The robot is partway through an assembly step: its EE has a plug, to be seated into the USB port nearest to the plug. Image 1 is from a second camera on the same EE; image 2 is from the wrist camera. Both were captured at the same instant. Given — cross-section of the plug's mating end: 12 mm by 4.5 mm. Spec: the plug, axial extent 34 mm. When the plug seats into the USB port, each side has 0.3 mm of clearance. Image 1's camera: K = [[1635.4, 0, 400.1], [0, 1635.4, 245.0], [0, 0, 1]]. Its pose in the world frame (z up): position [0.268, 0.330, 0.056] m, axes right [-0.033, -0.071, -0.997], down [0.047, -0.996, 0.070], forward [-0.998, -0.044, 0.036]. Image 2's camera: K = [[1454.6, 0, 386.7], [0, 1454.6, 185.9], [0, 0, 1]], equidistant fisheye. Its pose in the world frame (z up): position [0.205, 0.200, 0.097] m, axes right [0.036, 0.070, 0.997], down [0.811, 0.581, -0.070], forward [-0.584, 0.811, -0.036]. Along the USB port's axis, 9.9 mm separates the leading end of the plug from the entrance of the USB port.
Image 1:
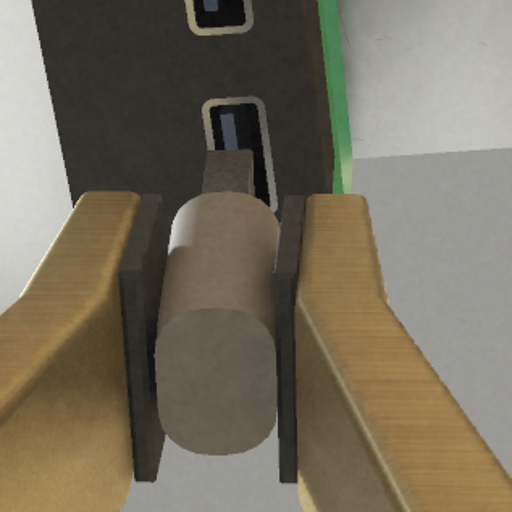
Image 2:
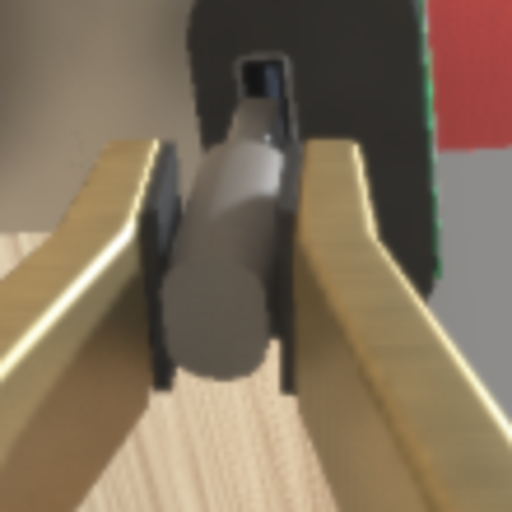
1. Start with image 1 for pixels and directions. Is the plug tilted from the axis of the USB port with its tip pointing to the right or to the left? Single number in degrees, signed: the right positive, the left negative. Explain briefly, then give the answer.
Tip at (232, 204)
30 mm back along its center line: (218, 357)
If it were straight, that would be at (201, 374)
The difference has a component of 14.3 px to the right
At about 12.04 px/mm, that's 14.3 / 12.04 = 1.2 mm
Its back end leans asin(1.2 / 30) = 2° that way, so its tip points to the left
Answer: -2
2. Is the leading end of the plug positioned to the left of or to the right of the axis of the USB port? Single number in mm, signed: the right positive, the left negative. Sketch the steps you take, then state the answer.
Tip at (232, 204), USB port at (240, 158)
Gap along the axis ≈ 9.9 mm
Pushed straight in, it lands at (240, 159)
Its miss has a component of 0.2 px to the left
Scale that way ≈ 9.59 px/mm
Offset = 0.2 / 9.59 = 0.0 mm
Answer: 0.0
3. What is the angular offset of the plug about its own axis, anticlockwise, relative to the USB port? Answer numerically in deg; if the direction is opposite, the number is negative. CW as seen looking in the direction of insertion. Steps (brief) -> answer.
Across its tip, its midline runs from (209, 204) to (254, 204)
Matched to the USB port, that would run from (209, 206) to (254, 202)
So it's rolled about 5° clockwise
Answer: -5
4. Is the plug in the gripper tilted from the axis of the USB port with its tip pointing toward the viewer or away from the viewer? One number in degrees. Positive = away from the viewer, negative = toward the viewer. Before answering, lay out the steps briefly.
If it were straight, the plug would be seen about 29° from end-on
It's seen about 25° from end-on
Its back end leans 29 - 25 = 4° toward the viewer, so its tip points away from the viewer
Answer: 4
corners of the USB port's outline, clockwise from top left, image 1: (208, 105), (257, 102), (271, 209), (224, 212)
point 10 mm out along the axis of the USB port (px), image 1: (232, 203)
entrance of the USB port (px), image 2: (267, 108)
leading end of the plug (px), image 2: (261, 143)
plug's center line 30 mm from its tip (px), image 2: (221, 295)
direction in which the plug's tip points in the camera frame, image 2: [0.05, -0.50, 0.86]
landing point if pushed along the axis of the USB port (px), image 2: (267, 107)
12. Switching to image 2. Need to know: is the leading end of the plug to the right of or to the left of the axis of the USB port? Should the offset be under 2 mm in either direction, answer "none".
none
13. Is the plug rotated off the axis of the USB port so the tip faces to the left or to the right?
right
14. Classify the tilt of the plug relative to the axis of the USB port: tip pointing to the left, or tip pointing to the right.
right
